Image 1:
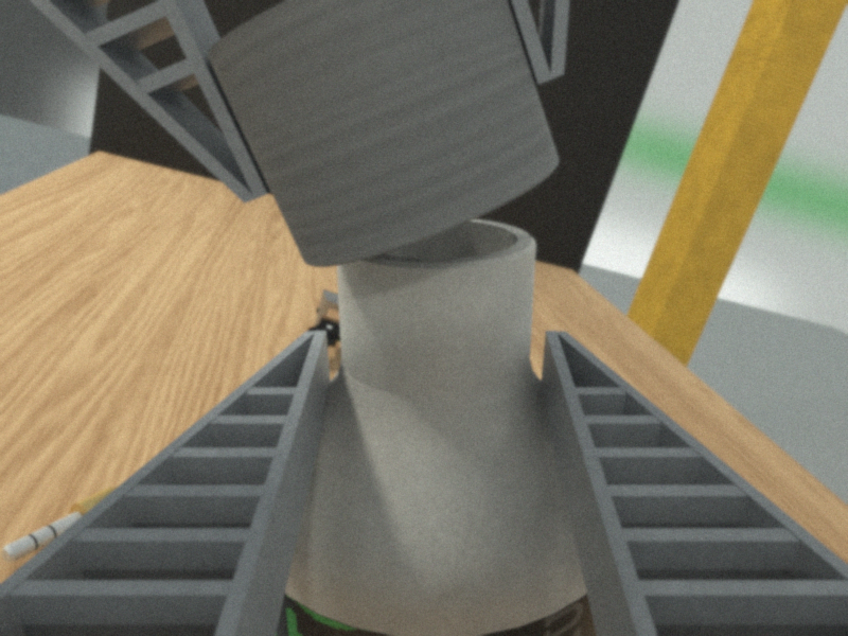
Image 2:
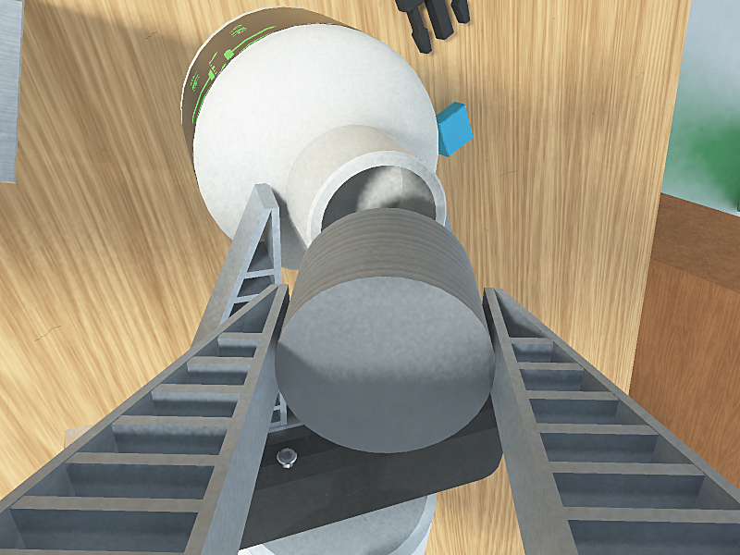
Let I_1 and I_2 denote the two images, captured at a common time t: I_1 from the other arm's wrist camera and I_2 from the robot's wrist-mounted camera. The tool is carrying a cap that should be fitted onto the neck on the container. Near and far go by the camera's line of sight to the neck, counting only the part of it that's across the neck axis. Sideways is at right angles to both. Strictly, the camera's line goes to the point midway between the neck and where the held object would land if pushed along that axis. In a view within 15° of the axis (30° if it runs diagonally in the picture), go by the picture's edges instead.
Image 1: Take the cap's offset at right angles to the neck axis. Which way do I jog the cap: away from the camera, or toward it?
away
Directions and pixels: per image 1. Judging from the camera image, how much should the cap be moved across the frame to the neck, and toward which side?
1 mm toward the right
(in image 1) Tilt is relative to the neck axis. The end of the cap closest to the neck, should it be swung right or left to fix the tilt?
It should be swung left.
